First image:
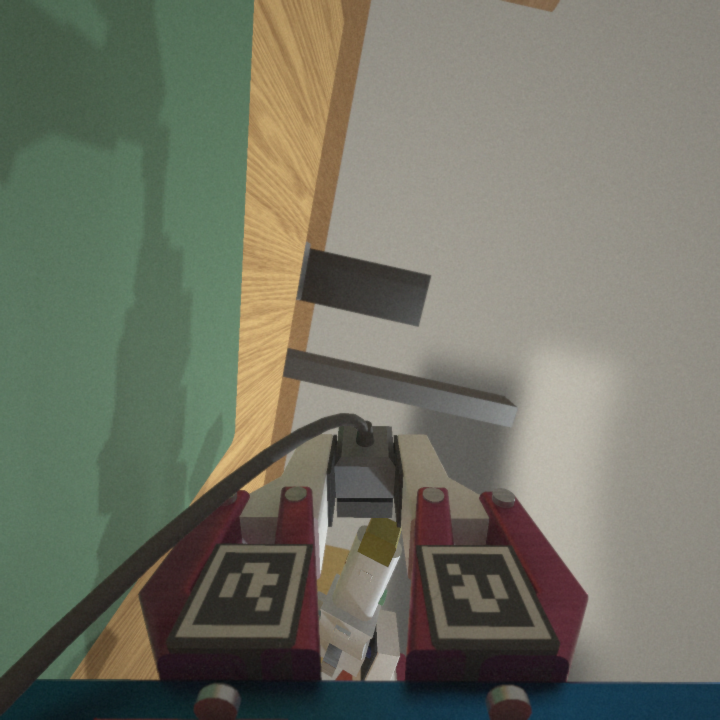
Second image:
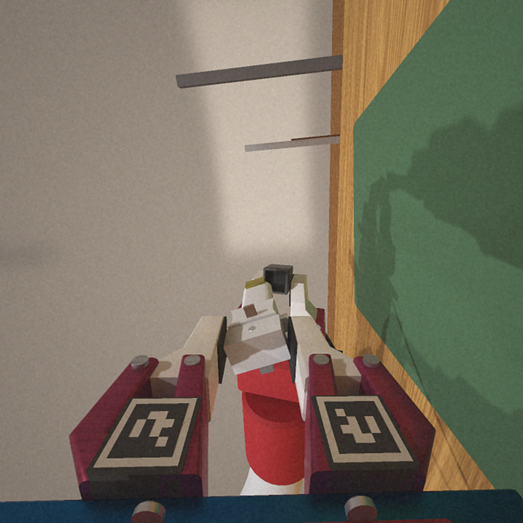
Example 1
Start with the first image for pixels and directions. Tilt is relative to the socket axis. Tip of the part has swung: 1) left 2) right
2
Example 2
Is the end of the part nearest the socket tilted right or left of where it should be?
right
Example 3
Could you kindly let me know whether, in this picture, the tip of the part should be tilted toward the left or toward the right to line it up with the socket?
The tip should be tilted toward the left.
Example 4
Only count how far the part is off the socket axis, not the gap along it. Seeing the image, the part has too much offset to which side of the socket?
The right
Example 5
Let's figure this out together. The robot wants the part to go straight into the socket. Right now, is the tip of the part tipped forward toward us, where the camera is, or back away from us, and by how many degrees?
Back away from us, 10.8 degrees.
